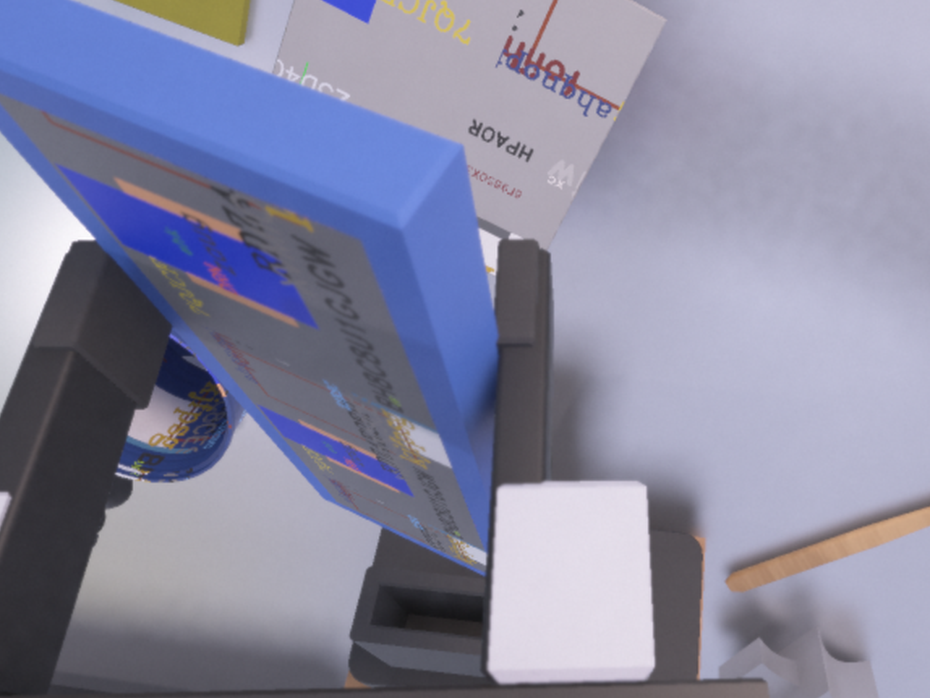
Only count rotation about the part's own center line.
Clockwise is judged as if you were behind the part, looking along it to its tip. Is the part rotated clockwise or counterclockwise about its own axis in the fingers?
Clockwise

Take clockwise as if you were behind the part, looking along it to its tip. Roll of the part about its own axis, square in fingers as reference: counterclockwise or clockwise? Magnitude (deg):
Clockwise, 25°

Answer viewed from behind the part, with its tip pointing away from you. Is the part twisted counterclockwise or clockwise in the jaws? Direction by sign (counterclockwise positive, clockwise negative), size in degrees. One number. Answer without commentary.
-25
